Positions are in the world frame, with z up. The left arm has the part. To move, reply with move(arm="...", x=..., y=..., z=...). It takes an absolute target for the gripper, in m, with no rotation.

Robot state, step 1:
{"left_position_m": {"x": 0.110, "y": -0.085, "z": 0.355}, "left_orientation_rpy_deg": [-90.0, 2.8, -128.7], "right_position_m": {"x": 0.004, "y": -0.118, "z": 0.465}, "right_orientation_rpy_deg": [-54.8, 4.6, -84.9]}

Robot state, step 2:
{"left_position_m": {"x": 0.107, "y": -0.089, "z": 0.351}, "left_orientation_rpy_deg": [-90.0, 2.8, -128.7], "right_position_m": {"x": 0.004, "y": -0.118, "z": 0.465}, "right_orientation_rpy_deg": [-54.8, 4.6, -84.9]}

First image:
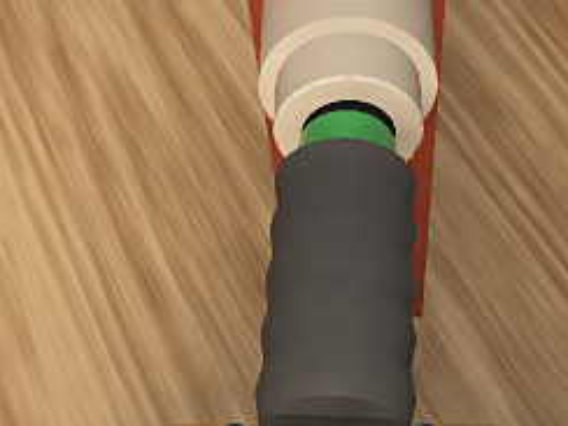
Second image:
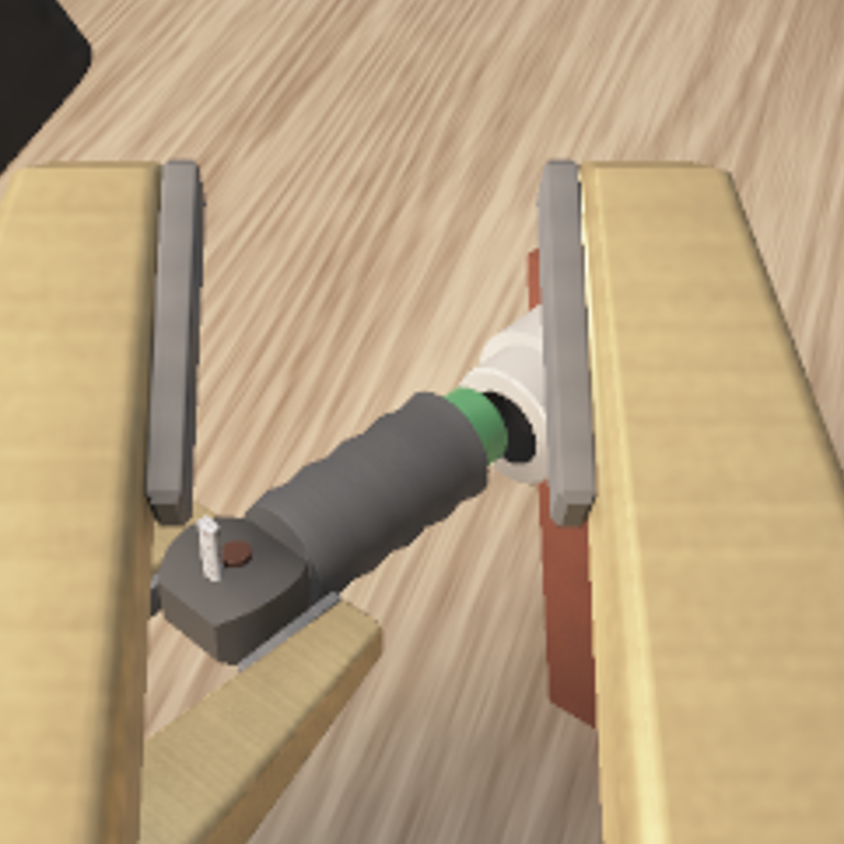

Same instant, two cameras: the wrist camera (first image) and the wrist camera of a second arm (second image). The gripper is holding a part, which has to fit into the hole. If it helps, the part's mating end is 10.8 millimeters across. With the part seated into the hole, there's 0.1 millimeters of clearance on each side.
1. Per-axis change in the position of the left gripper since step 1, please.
{"x": -0.003, "y": -0.004, "z": -0.004}
